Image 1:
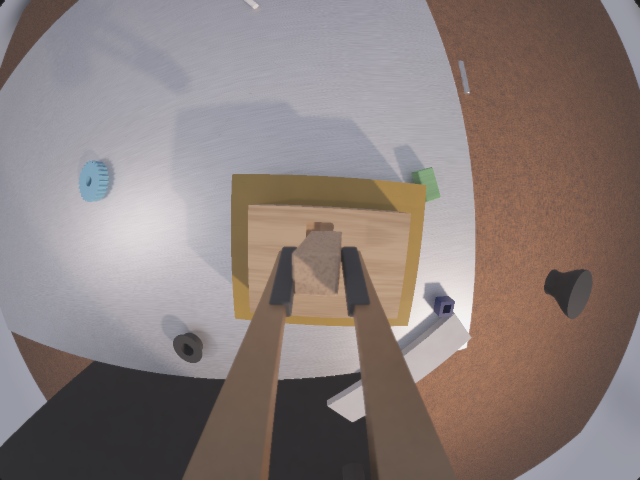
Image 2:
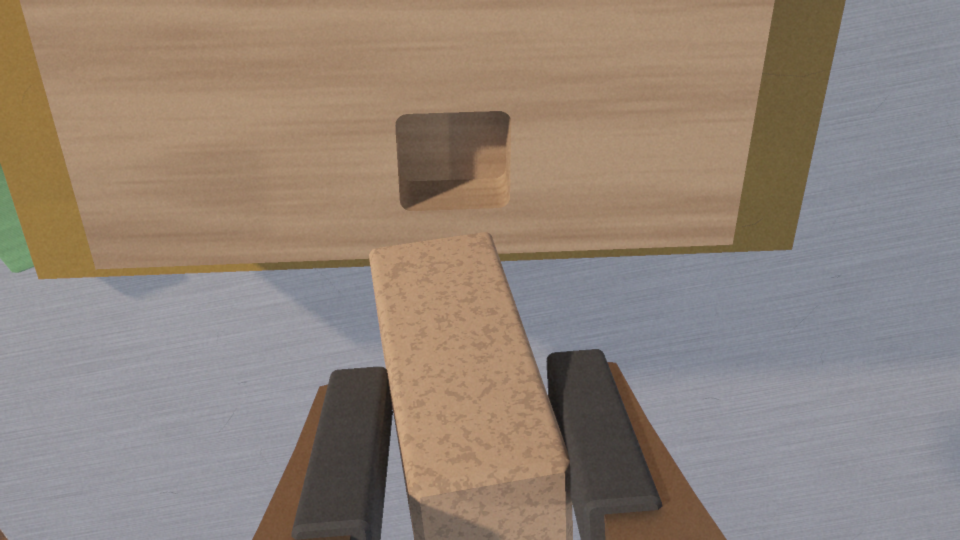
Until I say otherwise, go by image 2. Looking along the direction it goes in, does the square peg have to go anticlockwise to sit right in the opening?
No

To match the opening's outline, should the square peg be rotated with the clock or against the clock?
with

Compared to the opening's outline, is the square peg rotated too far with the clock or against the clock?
against

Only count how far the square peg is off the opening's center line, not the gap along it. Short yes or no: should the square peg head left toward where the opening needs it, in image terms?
No

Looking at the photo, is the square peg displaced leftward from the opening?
Yes

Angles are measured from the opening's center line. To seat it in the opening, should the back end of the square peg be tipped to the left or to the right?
left

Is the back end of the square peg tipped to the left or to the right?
right

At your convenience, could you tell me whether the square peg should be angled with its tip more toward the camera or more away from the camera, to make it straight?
Toward
